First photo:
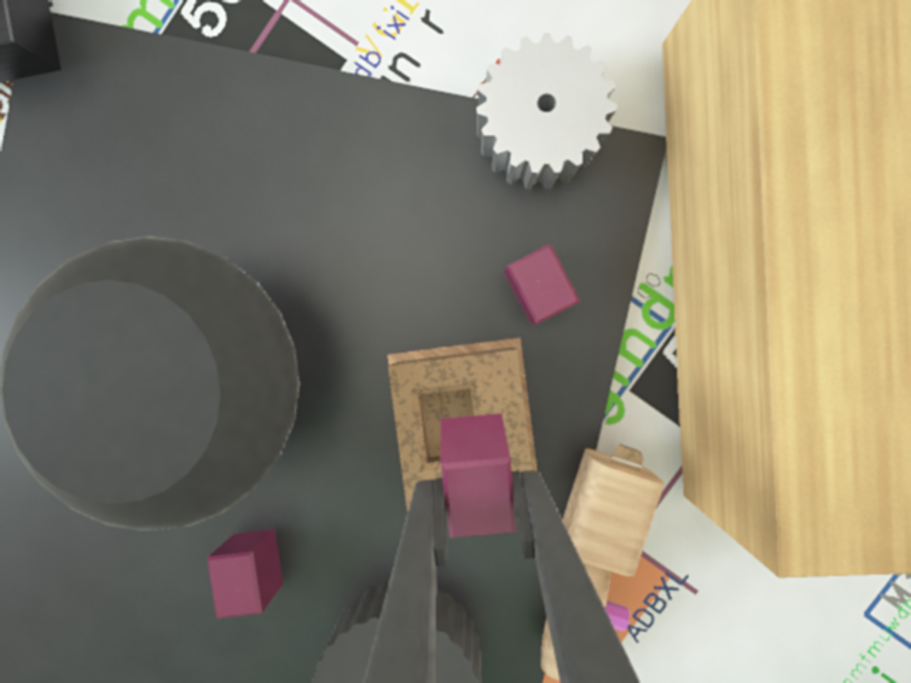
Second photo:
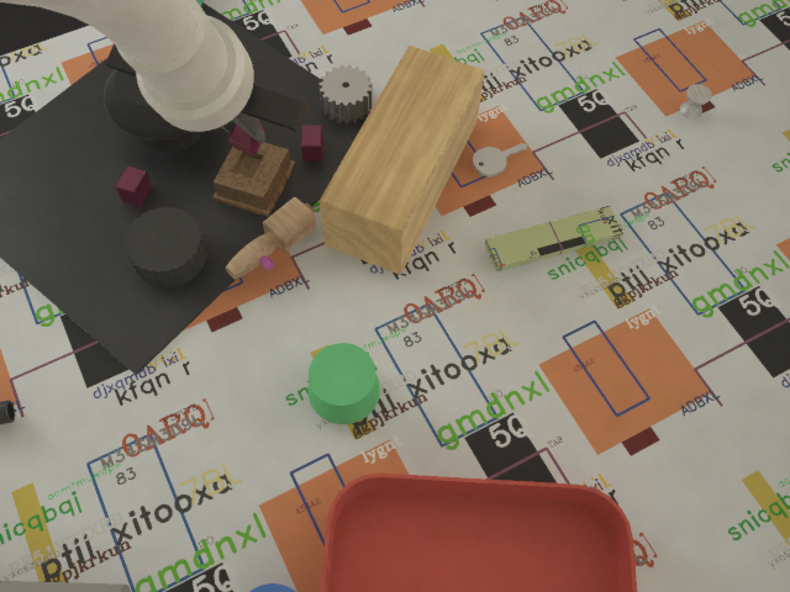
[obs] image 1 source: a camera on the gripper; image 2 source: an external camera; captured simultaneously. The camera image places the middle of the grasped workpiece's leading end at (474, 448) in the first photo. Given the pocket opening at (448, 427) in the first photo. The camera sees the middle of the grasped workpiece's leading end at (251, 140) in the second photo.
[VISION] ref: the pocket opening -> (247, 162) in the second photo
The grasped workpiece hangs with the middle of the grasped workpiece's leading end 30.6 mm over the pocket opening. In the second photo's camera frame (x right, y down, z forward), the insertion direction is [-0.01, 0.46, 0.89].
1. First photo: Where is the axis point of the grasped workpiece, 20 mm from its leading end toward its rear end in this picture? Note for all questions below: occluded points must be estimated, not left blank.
(479, 498)

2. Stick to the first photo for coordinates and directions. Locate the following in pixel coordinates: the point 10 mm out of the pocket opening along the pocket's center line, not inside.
(446, 433)

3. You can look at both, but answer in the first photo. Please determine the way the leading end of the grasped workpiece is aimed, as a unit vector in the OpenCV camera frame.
[-0.02, -0.37, 0.93]

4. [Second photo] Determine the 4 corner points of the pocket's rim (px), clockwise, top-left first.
(243, 148), (263, 154), (251, 176), (231, 170)

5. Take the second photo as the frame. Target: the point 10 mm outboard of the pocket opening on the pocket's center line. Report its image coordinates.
(245, 154)

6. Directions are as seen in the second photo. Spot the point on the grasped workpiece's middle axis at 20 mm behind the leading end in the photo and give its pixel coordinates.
(244, 131)

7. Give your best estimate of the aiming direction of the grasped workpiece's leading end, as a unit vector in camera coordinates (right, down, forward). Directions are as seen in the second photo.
[0.09, 0.14, 0.99]

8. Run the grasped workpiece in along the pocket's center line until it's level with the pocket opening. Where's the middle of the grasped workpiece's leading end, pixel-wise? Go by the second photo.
(257, 165)

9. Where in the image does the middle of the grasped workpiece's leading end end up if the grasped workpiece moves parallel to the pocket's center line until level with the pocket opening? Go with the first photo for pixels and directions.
(474, 425)

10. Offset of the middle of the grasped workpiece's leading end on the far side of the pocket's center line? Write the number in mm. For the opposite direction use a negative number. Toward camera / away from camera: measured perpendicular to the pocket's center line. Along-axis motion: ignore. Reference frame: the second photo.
-5

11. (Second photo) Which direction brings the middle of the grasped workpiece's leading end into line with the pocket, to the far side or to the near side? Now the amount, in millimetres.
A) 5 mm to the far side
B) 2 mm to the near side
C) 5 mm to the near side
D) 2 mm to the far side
A

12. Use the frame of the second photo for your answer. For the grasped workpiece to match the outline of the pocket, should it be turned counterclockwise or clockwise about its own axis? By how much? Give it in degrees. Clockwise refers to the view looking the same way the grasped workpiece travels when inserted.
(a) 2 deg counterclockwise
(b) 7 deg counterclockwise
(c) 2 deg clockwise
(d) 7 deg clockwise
a

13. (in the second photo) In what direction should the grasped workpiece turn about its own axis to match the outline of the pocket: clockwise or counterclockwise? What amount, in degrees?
Counterclockwise, 2 deg

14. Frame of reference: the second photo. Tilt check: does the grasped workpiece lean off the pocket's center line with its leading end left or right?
Right

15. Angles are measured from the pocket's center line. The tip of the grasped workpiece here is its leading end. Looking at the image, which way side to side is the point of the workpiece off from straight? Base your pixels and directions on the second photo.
Right

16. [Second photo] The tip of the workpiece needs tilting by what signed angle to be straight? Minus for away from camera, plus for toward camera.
+17°

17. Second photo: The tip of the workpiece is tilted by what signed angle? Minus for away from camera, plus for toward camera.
-17°
